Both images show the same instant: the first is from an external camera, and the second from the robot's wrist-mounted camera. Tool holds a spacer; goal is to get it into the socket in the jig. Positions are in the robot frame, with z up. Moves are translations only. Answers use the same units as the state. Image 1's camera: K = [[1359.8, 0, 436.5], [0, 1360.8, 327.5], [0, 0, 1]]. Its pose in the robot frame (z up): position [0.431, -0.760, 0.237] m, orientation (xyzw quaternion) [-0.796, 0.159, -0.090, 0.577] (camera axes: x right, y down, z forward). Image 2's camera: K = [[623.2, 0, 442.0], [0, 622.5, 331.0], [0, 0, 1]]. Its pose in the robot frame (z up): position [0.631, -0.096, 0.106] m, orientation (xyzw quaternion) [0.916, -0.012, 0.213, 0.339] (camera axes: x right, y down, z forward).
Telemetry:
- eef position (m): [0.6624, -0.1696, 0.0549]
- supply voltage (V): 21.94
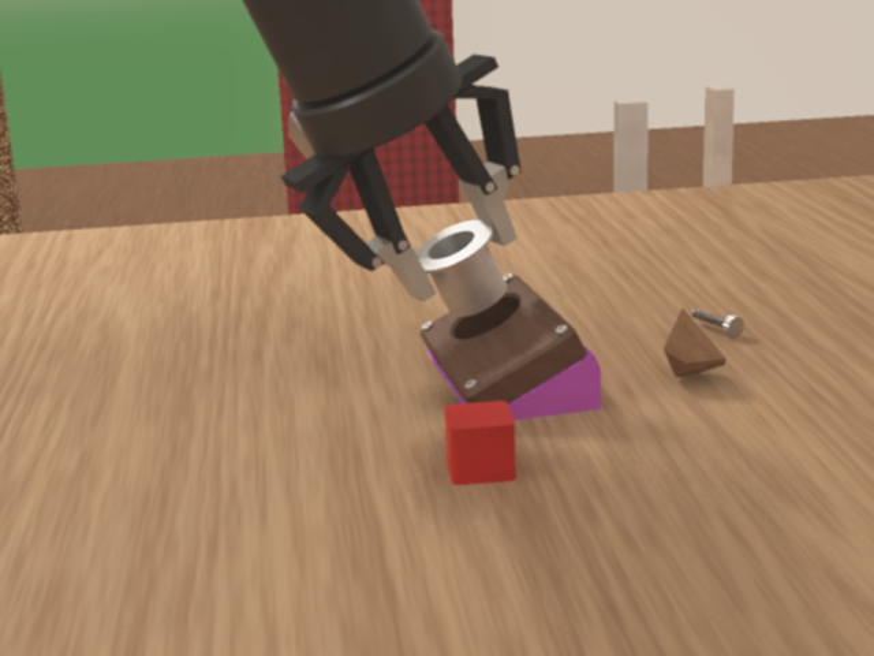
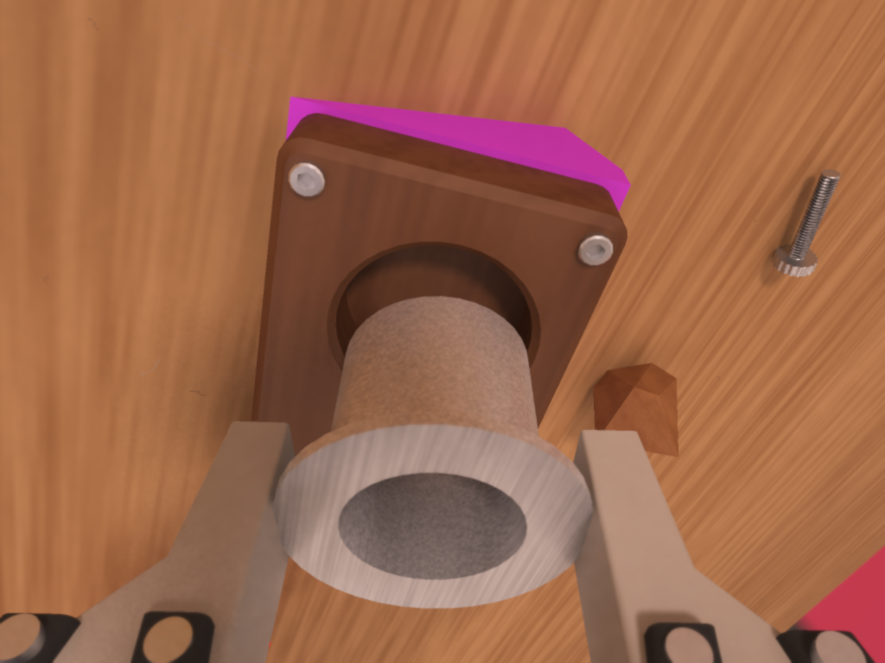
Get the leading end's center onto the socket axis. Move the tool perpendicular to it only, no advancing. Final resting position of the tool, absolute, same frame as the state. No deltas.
[0.6615, -0.1701, 0.0545]

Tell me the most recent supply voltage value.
21.94 V
